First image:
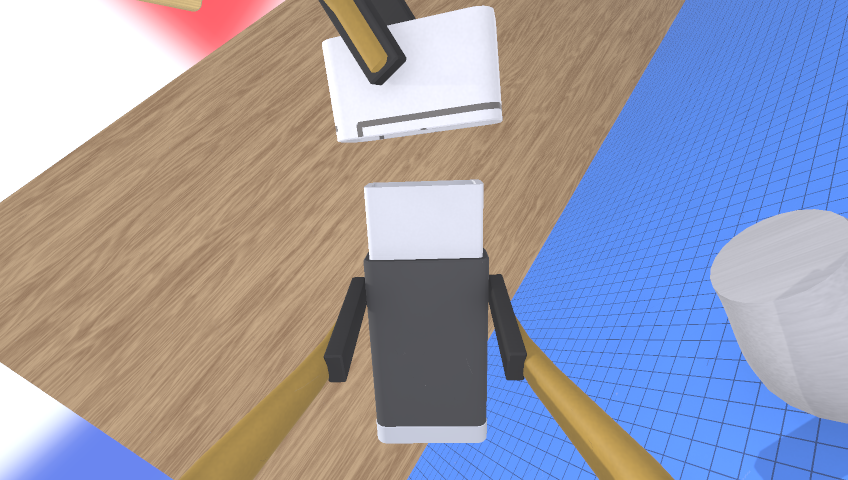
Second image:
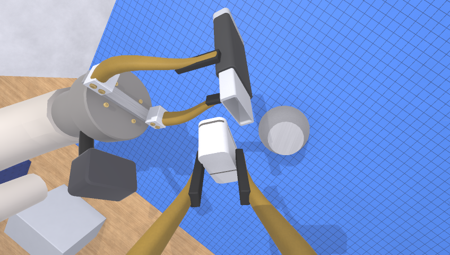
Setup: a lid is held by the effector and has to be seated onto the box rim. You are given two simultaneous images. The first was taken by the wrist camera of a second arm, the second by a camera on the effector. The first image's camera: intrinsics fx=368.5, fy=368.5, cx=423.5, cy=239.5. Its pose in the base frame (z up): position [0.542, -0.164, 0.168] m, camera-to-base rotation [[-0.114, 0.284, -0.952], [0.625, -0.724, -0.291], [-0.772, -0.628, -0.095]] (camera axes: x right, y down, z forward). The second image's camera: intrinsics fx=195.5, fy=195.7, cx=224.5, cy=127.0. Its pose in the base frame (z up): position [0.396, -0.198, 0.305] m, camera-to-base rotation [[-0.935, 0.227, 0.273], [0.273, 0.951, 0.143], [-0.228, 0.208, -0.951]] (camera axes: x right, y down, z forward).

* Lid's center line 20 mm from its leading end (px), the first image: (410, 52)

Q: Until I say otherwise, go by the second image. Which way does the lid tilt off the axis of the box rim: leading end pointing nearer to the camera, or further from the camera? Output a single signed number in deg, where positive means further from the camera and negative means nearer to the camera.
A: +5.8
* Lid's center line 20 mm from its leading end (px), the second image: (221, 163)
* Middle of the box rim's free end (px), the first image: (423, 183)
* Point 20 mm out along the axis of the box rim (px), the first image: (421, 118)
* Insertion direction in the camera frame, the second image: [-0.06, -0.85, 0.52]

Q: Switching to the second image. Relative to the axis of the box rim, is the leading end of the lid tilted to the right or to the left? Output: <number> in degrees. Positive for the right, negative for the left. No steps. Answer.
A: -1.3
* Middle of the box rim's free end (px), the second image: (238, 112)

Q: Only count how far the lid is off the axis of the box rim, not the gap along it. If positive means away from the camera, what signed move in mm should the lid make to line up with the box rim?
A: -5.8 mm

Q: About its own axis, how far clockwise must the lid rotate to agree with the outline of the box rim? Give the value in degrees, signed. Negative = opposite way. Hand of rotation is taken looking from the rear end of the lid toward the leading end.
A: -12.1

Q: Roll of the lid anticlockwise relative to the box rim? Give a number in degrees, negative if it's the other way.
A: -12.1
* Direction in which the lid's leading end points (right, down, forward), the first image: [0.12, 0.97, 0.22]
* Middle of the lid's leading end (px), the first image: (419, 132)
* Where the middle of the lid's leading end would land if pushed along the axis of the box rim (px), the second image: (218, 118)
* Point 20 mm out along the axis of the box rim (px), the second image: (241, 136)

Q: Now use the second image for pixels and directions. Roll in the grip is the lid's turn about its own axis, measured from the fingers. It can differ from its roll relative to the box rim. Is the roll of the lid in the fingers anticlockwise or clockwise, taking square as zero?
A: Anticlockwise

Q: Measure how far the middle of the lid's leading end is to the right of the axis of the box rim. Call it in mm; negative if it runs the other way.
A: -14.7

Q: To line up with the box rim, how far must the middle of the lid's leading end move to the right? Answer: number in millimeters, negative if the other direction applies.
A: +14.7
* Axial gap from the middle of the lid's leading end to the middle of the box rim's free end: 16.0 mm
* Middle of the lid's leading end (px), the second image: (219, 137)
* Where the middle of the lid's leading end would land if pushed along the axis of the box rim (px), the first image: (421, 191)

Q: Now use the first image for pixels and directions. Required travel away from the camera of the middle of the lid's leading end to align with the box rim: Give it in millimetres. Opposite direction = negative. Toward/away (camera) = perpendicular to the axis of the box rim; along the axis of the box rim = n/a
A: +15.8

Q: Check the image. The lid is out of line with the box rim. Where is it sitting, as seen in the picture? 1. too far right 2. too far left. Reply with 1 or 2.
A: 2
